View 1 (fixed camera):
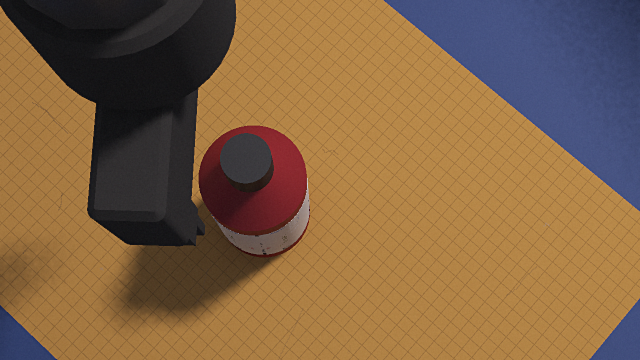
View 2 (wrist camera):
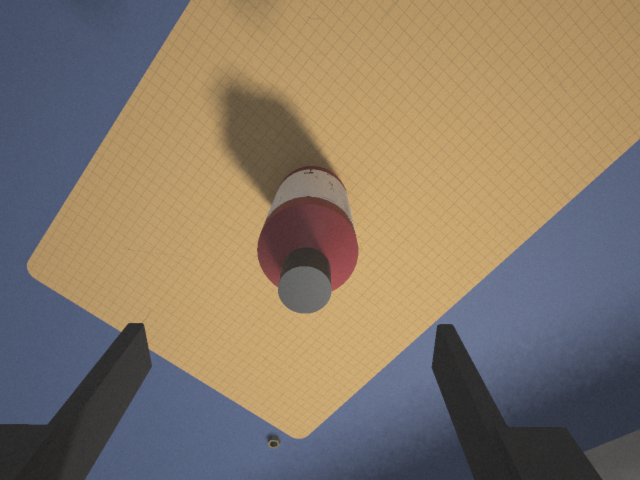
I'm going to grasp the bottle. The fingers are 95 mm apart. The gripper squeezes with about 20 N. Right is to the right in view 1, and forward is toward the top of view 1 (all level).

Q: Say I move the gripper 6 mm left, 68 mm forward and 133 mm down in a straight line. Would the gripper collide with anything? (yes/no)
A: yes
